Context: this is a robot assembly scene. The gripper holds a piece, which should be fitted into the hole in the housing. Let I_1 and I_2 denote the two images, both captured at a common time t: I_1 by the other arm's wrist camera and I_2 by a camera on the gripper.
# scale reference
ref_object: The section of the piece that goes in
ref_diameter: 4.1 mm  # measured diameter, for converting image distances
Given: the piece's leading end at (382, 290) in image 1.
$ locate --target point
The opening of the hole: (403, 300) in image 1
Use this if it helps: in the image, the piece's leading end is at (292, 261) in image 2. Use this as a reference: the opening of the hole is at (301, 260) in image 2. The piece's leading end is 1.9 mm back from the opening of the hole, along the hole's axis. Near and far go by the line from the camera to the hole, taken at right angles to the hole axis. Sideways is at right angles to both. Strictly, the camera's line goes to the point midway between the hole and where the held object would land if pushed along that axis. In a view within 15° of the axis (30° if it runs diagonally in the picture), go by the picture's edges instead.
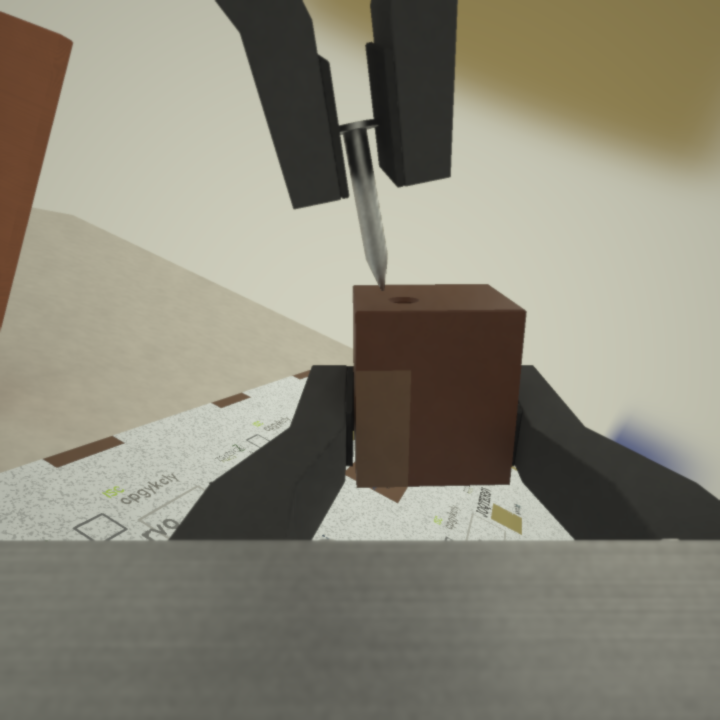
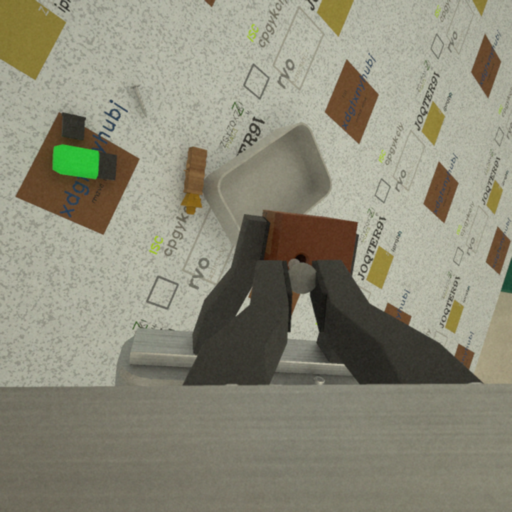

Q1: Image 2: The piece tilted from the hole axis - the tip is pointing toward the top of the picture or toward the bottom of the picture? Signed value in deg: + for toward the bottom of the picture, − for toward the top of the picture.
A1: -5

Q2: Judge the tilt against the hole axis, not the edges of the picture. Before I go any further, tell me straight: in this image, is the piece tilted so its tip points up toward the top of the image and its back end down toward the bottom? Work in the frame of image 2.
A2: Yes

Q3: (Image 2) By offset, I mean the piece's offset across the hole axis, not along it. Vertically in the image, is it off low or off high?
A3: Low

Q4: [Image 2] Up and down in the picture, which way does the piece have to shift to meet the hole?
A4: Up

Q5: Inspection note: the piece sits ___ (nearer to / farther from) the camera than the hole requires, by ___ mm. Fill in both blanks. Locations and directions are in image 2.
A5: Nearer to, 3.4 mm

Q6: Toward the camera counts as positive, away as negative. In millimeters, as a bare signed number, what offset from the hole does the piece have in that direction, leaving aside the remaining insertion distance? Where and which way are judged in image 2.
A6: 3.4

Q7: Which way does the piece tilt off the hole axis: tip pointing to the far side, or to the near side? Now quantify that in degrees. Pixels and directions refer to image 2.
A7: Far side, 9°
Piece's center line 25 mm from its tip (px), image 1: (357, 148)
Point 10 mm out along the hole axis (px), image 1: (404, 245)
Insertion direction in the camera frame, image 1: [0.00, 0.95, 0.31]
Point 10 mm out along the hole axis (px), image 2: (309, 265)
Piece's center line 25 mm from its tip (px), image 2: (300, 276)
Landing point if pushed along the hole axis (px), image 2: (290, 260)
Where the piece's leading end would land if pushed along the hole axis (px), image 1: (382, 300)
